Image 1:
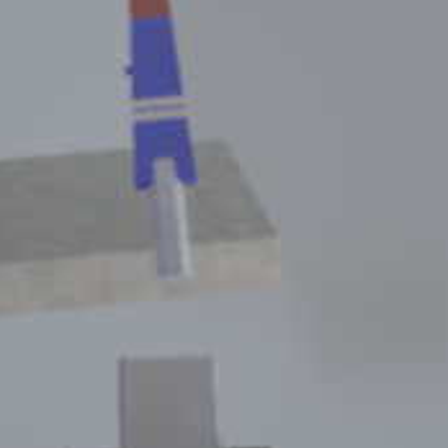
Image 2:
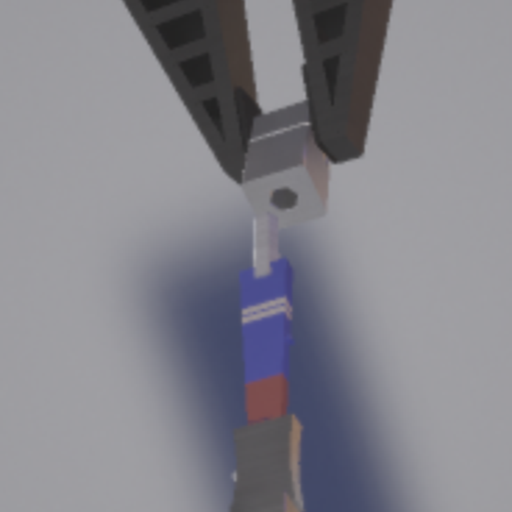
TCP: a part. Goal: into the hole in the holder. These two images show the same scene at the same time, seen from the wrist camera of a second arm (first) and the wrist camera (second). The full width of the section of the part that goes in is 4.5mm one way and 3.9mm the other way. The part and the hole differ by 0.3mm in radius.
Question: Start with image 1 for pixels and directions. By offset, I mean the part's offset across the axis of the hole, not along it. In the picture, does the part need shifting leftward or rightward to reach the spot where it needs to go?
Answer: It needs shifting leftward.
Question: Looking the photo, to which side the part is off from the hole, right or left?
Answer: Right
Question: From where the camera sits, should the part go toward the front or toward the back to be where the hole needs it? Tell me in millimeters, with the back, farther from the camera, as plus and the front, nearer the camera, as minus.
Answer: +3.3 mm
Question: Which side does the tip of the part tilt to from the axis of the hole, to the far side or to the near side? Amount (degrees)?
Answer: 5 degrees to the near side
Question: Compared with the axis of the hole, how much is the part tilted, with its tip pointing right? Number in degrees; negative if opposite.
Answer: 3
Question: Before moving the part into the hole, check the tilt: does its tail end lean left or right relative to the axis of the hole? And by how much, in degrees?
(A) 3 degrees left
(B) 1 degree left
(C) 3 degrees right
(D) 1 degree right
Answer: A
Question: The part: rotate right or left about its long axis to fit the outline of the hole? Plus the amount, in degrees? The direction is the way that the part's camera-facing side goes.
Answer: Can't tell exactly from this view: somewhere between 23 degrees left and 7 degrees right. A closer look or another angle would help.
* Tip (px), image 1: [174, 277]
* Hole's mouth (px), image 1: [168, 357]
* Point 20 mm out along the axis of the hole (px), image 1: [163, 208]
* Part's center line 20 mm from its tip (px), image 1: [161, 133]
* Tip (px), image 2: [266, 220]
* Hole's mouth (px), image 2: [284, 199]
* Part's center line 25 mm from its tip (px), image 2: [266, 324]
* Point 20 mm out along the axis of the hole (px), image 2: [275, 269]
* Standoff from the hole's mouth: 10.2 mm
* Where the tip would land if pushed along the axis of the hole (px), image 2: [271, 187]
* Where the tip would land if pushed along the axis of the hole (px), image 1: [177, 357]
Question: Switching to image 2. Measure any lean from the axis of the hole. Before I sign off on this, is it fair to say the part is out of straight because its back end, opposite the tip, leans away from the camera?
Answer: Yes
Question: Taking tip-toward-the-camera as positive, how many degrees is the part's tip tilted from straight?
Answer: 3 degrees
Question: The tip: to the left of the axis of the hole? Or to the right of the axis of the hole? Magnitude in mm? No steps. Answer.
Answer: 2.6 mm left
